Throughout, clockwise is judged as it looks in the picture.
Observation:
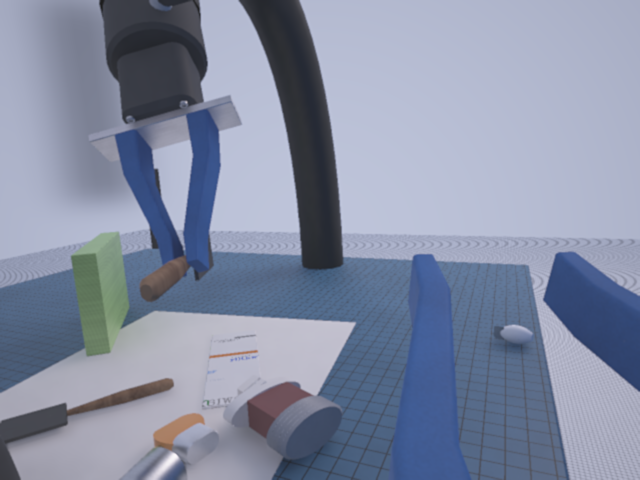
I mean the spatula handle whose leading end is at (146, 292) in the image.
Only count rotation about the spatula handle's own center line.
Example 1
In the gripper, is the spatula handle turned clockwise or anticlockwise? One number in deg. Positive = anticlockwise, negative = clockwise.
-10
